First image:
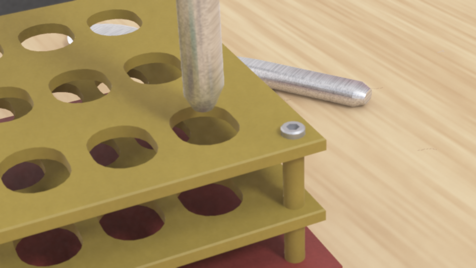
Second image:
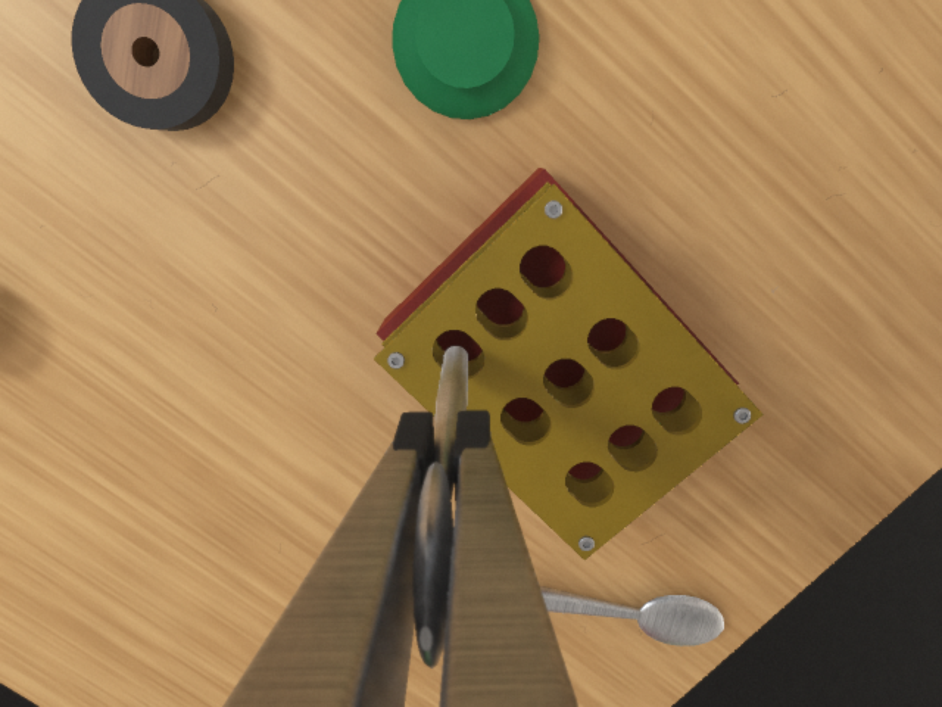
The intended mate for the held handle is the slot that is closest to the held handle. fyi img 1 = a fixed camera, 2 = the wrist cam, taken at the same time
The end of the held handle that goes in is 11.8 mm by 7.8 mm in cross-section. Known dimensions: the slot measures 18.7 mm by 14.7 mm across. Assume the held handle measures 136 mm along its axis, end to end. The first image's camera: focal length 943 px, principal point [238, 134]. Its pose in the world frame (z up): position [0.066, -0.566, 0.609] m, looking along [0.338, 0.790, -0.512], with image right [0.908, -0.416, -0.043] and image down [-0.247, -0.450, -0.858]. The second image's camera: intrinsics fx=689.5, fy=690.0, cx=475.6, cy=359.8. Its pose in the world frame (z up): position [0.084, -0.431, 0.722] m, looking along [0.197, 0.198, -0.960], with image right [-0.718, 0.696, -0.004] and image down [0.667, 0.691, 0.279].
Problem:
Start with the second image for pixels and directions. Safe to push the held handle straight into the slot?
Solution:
Not yet. Roll the held handle 42° anticlockwise, as seen from its rear end. Then guide it straight in.

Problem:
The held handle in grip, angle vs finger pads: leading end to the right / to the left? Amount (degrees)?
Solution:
0°

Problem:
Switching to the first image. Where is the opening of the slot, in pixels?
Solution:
[204, 124]

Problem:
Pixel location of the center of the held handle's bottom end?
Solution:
[205, 104]

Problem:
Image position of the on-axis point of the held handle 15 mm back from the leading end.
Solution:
[200, 44]

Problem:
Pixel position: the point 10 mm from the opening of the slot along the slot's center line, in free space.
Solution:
[201, 86]

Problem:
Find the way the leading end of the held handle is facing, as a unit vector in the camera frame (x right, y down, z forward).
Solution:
[0.04, 0.86, 0.51]

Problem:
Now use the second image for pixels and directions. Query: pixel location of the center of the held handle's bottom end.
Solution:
[456, 360]

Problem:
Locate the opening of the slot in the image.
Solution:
[458, 355]

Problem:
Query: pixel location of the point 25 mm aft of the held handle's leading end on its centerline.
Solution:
[454, 384]

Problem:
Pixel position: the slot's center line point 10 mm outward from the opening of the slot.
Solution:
[457, 363]

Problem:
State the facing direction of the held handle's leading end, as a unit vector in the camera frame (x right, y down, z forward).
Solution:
[0.00, -0.28, 0.96]

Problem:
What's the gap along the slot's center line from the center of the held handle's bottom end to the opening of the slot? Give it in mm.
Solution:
5.1 mm

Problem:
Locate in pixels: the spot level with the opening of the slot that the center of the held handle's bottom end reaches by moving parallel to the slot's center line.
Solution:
[457, 355]

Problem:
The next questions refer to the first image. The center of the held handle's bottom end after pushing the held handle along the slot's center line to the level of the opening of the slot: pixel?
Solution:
[206, 124]

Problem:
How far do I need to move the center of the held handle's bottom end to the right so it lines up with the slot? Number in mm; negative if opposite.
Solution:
-0.5
